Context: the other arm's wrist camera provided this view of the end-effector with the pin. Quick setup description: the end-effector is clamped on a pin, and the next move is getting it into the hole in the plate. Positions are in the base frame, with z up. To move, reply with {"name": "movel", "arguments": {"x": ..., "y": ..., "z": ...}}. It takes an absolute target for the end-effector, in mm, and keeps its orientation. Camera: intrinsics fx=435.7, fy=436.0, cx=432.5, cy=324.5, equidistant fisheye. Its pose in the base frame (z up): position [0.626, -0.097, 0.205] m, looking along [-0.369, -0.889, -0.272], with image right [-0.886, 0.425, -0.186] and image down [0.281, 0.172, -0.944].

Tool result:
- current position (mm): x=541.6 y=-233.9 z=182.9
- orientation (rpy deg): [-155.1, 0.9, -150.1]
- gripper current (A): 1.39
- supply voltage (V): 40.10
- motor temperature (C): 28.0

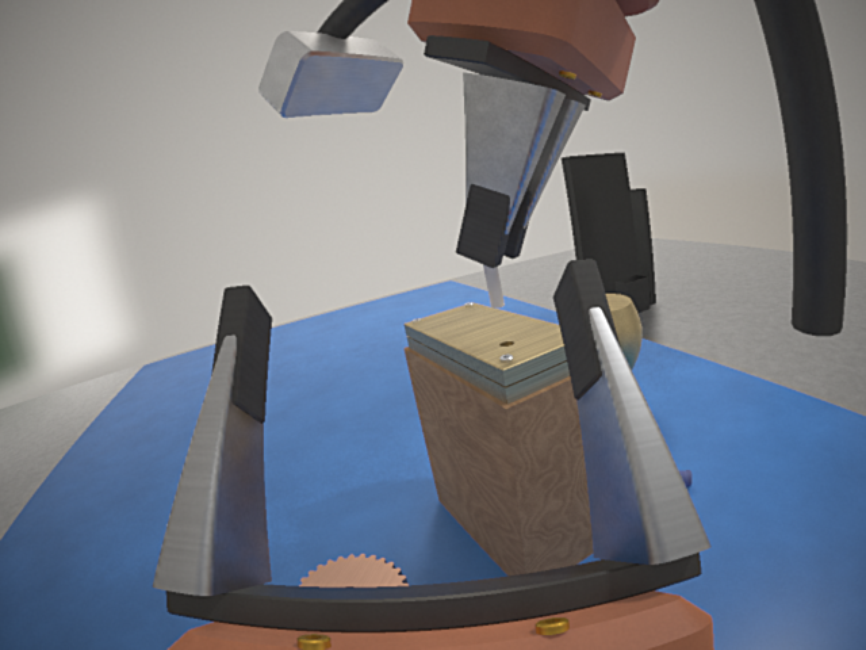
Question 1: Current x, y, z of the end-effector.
x=541.6 y=-233.9 z=182.9
